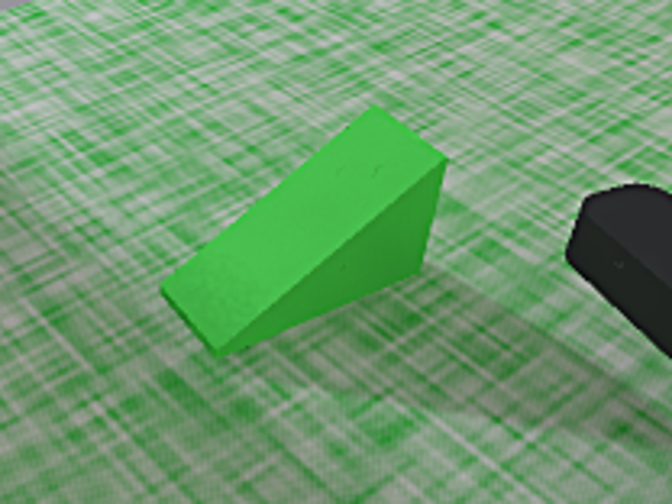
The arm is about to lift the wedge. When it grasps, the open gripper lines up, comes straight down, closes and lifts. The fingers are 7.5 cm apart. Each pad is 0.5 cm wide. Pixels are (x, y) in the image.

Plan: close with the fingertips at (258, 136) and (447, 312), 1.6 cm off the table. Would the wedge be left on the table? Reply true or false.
false
